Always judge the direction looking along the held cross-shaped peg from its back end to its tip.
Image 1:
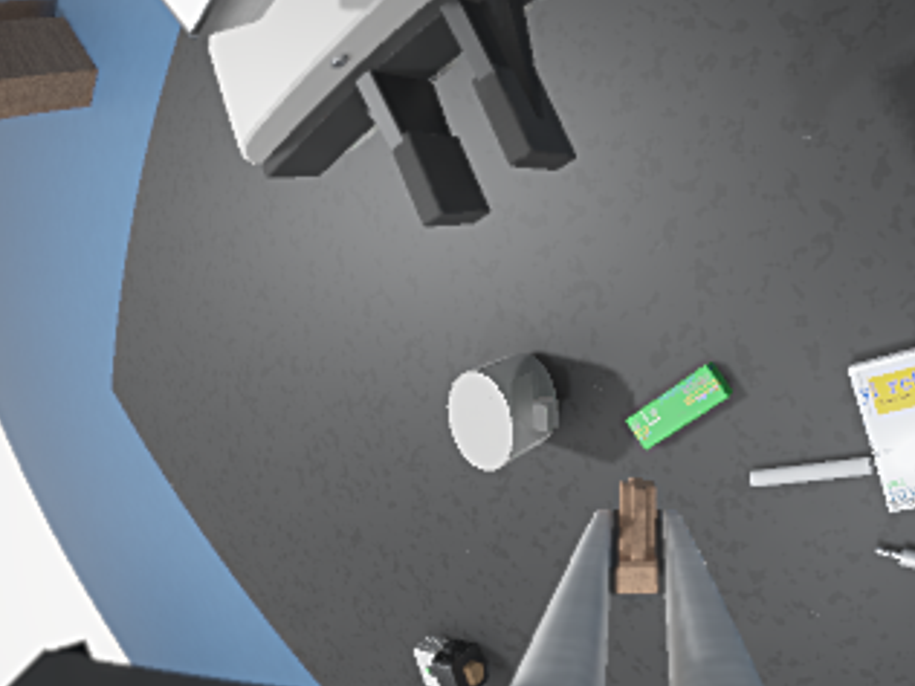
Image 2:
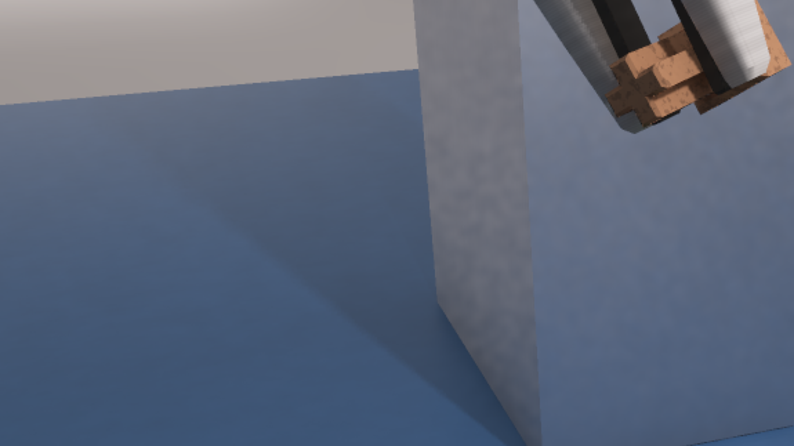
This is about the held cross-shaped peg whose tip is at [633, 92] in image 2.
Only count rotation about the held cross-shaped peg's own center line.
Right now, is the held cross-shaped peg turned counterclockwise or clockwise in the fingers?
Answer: clockwise
